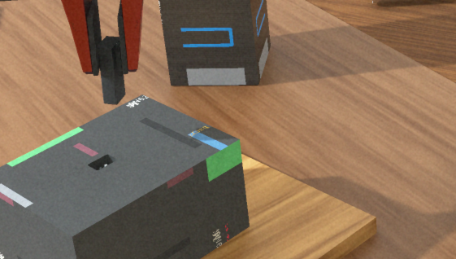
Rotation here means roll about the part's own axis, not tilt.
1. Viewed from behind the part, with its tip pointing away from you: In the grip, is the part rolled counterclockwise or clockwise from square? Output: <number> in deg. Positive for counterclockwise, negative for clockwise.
-18

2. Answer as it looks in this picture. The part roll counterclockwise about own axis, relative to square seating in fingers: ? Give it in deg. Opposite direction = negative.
-18
